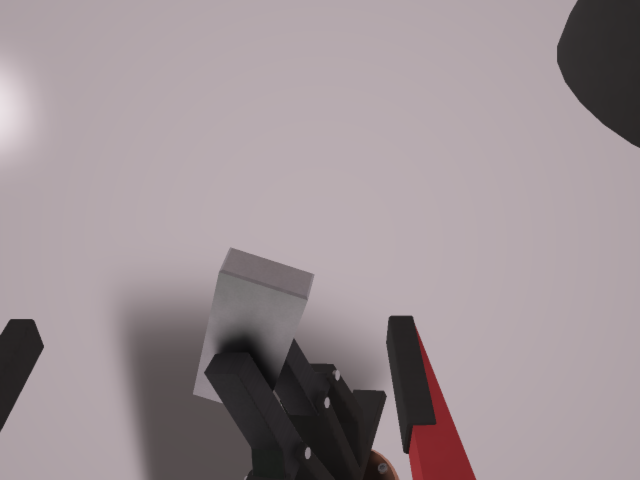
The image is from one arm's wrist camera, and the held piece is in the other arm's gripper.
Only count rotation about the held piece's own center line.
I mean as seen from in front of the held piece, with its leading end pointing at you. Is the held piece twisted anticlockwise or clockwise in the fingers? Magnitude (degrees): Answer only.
8 degrees anticlockwise
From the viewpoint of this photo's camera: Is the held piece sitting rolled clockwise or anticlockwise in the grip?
anticlockwise
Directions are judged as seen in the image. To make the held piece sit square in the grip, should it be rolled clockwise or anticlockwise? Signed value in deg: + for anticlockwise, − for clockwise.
-8
